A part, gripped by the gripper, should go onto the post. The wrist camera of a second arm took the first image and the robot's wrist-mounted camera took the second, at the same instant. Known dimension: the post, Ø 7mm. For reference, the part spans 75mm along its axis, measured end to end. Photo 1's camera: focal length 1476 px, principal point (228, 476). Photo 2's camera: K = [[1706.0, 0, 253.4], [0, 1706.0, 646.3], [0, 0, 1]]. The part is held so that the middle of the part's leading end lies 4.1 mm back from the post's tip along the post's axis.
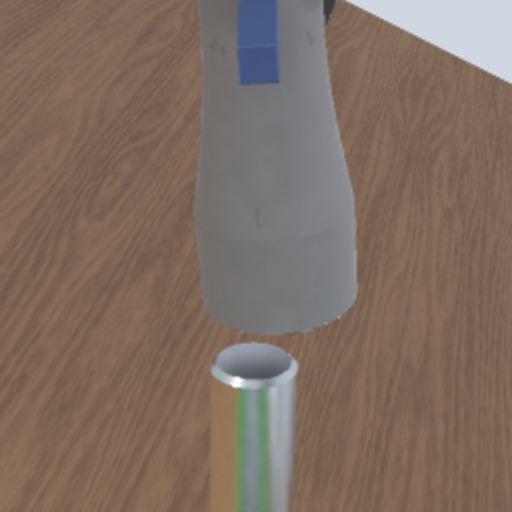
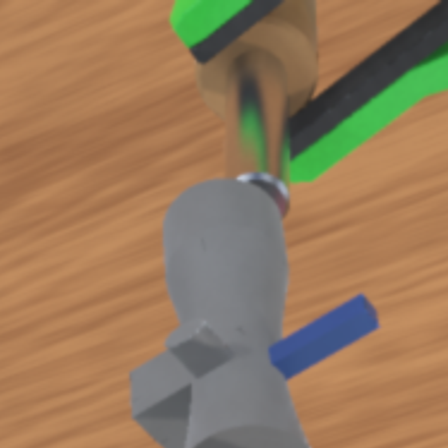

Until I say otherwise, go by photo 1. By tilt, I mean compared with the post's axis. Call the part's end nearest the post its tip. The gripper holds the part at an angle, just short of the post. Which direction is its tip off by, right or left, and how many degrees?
Right, 5 degrees

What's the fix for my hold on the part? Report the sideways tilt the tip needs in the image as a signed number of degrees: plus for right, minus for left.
-5°

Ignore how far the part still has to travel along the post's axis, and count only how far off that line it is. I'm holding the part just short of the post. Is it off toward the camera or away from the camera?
It's off away from the camera.

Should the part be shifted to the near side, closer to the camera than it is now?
Yes

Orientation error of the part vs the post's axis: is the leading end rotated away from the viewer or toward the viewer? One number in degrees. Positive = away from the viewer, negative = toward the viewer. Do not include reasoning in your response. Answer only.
2
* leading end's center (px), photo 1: (279, 297)
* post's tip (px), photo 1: (253, 361)
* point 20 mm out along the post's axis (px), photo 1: (258, 114)
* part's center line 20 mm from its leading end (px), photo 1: (263, 49)
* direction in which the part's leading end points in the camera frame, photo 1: [0.08, 0.81, 0.58]
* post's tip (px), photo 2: (256, 204)
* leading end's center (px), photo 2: (222, 227)
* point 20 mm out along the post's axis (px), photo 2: (256, 322)
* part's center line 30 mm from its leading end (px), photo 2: (243, 429)
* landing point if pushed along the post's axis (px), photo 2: (222, 204)
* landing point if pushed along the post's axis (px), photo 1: (278, 343)

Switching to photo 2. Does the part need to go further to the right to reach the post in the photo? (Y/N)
Y

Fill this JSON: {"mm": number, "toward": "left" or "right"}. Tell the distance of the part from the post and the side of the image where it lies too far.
{"mm": 3.5, "toward": "left"}
